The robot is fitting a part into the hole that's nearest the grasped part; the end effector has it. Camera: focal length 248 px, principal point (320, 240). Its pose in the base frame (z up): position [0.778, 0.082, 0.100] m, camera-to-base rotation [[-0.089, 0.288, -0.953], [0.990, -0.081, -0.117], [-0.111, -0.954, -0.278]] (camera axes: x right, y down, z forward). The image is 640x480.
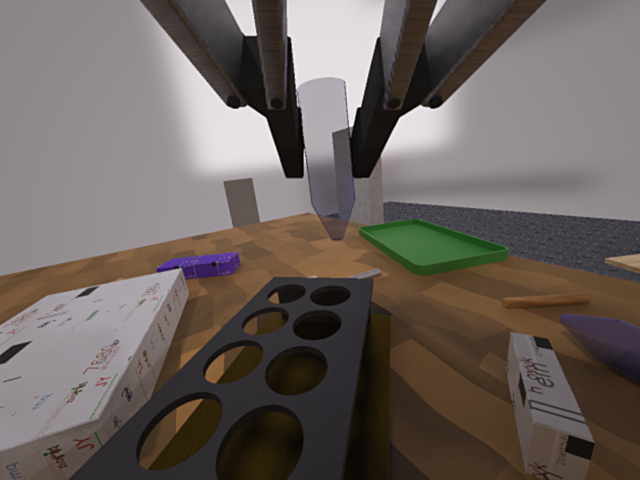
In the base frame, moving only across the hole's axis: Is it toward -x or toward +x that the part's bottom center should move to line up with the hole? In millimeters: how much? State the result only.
5.2 mm -x
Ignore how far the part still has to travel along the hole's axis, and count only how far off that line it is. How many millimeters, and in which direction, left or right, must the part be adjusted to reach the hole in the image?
8.4 mm, left
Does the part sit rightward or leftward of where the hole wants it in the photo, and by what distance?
Rightward, 8.4 mm
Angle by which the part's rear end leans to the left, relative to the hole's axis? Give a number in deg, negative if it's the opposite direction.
1
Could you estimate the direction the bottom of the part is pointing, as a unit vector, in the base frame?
[0.03, 0.01, -1.00]
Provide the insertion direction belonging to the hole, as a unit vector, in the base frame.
[0.00, 0.00, -1.00]
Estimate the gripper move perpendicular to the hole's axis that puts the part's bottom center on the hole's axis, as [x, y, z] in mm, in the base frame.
[-5.2, -8.8, 0.0]
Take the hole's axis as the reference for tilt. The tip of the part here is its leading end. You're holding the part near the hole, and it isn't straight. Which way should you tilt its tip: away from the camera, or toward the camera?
away
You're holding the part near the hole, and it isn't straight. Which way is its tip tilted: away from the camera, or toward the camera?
toward
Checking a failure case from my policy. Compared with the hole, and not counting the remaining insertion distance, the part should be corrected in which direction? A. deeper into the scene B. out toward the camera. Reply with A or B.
A
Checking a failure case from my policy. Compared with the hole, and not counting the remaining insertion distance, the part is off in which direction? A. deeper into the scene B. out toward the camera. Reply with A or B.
B
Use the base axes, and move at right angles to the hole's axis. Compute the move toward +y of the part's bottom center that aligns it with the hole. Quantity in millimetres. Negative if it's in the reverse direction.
-8.8
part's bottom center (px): (337, 239)
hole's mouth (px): (330, 294)
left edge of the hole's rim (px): (309, 296)
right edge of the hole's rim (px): (350, 292)
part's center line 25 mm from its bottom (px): (333, 199)
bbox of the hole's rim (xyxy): [310, 285, 350, 306]
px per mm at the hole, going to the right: 1.4
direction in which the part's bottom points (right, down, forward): [0.12, 0.96, 0.24]
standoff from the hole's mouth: 40.6 mm
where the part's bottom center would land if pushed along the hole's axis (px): (343, 298)
